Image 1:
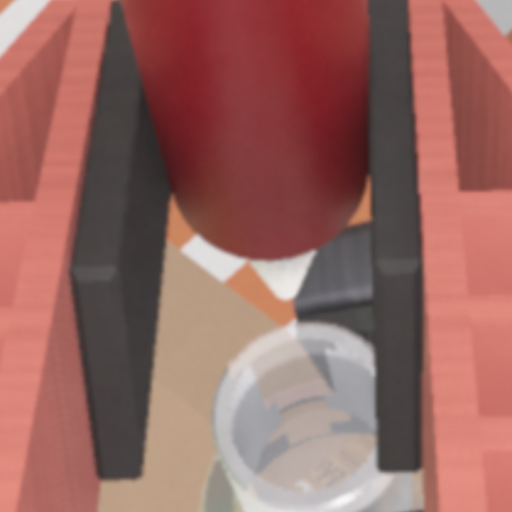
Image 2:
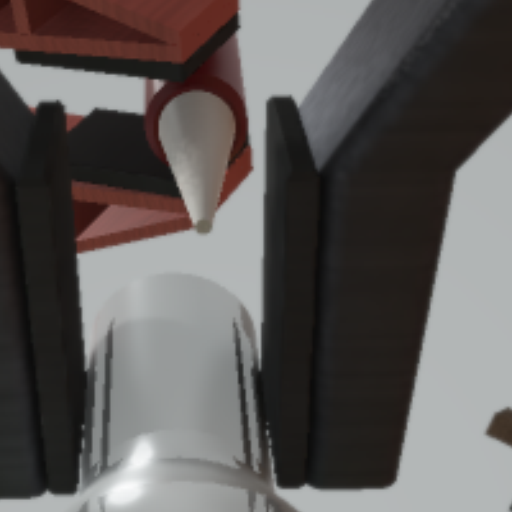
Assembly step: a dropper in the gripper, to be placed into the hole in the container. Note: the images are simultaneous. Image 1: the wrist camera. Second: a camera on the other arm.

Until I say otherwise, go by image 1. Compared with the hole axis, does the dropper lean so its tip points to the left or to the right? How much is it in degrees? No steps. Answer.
left, 2 degrees
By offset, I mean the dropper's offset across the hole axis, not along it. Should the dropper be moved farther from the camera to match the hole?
No
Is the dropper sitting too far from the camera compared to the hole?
Yes
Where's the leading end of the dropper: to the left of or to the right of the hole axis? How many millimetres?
right, 1.1 mm
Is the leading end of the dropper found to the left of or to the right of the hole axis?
right
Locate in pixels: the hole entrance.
[306, 413]
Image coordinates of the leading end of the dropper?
[285, 286]
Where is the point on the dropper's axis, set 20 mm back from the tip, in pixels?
[272, 187]
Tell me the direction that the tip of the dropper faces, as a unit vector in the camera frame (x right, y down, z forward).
[-0.01, 0.44, 0.90]
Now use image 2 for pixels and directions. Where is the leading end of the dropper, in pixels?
[203, 226]
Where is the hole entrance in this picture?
[173, 345]
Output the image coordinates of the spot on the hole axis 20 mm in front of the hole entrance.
[170, 242]
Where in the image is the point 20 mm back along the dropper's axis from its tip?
[197, 140]
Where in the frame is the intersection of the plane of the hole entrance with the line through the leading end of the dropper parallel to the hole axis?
[211, 339]
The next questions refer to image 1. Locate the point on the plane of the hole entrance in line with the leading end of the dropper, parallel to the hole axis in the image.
[308, 370]
